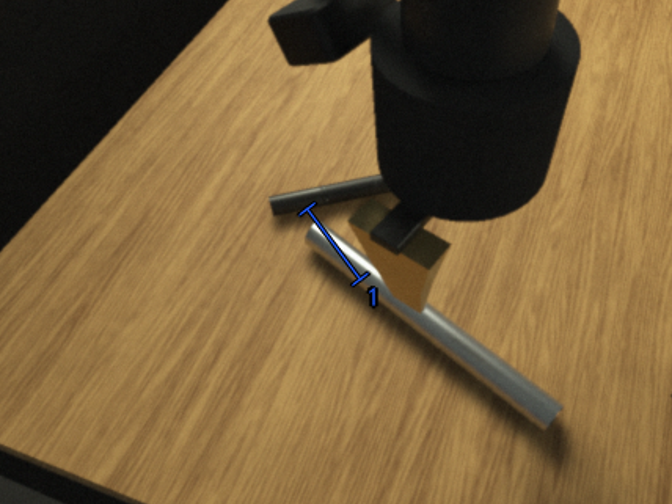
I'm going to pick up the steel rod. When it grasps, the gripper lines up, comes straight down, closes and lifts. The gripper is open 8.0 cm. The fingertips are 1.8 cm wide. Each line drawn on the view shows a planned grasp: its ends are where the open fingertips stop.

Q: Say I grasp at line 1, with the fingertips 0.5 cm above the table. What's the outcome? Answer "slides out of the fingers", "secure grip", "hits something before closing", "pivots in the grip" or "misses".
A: hits something before closing
